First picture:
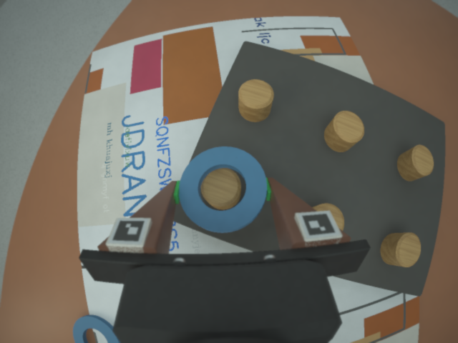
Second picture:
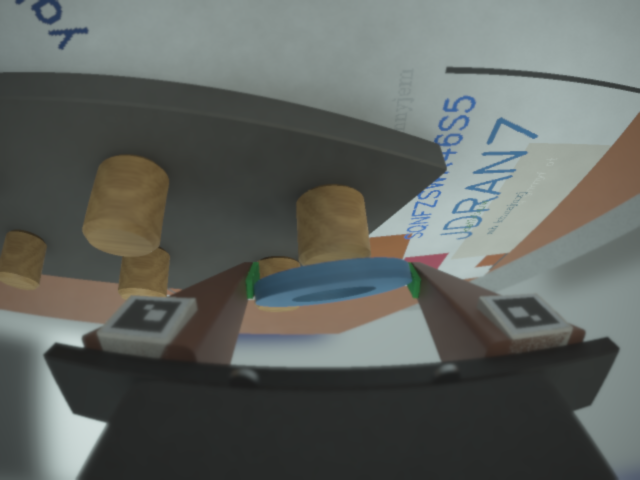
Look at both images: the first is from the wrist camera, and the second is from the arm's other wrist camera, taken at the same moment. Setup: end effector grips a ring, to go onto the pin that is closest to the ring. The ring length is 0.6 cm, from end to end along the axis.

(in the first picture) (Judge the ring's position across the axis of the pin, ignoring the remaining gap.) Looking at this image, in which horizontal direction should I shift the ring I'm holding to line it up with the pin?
To the left.
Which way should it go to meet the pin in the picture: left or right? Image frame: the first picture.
Left
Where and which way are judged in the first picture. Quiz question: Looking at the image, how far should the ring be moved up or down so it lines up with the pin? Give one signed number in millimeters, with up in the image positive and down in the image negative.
+3 mm
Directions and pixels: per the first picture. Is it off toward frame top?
No
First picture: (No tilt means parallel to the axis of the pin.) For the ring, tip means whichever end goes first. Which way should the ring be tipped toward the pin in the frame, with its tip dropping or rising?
rising
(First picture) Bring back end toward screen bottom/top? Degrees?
Toward screen bottom, 7°
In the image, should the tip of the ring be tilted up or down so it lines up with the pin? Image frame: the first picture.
up
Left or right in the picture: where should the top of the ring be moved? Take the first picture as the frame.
Right
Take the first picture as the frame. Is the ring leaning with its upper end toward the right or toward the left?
Its upper end is leaning toward the left.
